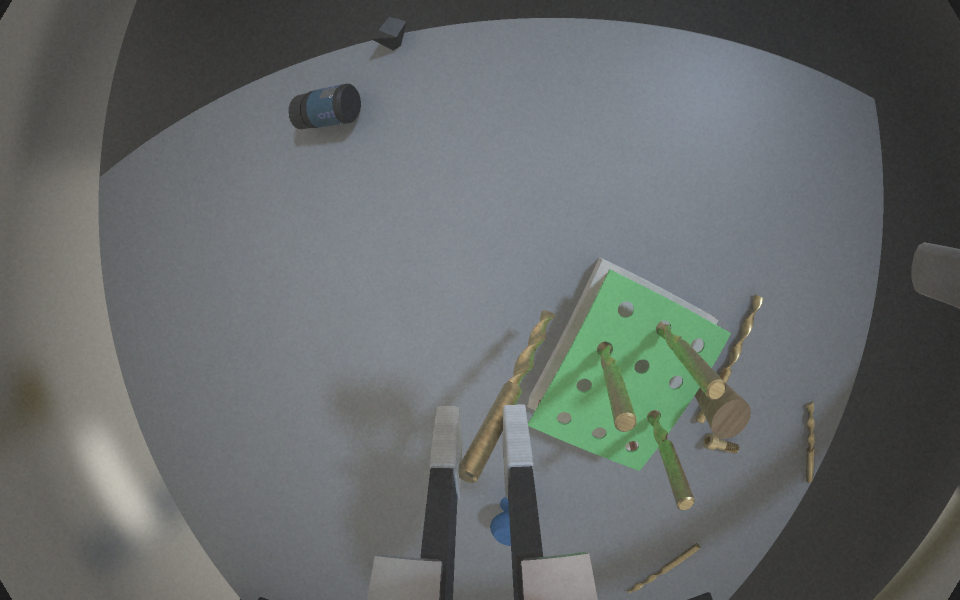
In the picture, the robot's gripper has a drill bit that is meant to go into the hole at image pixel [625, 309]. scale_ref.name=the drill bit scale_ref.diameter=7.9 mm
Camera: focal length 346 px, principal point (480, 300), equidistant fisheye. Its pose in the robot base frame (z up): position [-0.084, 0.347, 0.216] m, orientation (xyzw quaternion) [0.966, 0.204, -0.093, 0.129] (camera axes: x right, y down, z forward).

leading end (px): (548, 313)
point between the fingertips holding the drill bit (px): (481, 425)
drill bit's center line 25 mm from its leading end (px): (534, 344)
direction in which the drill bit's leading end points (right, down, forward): [0.41, -0.53, 0.74]
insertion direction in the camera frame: [0.23, -0.21, 0.95]
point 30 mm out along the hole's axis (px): (637, 326)
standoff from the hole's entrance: 1.0 mm
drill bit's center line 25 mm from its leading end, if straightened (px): (546, 327)
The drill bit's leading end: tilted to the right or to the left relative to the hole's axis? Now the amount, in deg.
right, 12 deg
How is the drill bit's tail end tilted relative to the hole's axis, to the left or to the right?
left
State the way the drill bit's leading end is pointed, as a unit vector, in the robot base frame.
[0.06, 0.40, -0.91]
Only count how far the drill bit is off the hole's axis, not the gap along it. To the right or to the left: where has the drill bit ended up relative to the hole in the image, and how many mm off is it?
To the left, 40.5 mm
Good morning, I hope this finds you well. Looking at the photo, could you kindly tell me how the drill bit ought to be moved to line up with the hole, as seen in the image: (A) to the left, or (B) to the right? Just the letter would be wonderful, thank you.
B
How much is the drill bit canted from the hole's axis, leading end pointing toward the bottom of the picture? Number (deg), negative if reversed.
-21
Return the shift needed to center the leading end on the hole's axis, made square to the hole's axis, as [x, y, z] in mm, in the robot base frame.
[35.9, 19.2, 0.0]
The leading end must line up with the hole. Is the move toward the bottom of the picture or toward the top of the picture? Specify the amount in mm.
up, 4.1 mm
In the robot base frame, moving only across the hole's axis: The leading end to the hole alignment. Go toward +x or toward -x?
+x
